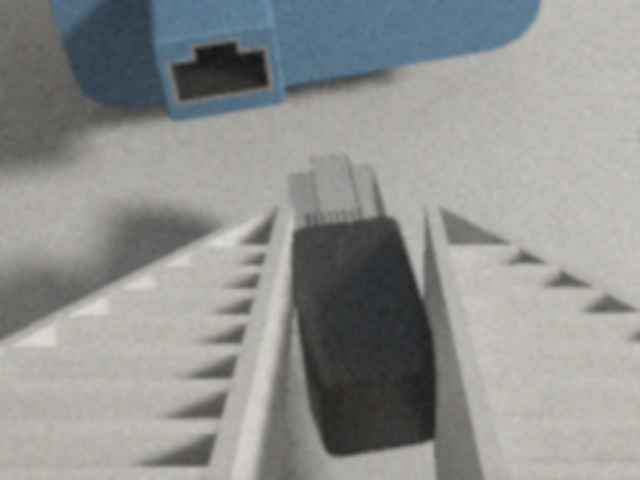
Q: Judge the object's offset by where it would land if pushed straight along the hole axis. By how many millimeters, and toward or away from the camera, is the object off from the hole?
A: 15.5 mm away from the camera.
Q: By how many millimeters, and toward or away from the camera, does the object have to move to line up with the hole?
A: 15.5 mm toward the camera.
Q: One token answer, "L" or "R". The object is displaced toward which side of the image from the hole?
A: R
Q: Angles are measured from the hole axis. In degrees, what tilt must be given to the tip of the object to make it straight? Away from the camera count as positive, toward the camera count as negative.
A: -16°
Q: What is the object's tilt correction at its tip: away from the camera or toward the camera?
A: The tip needs 16° toward the camera.
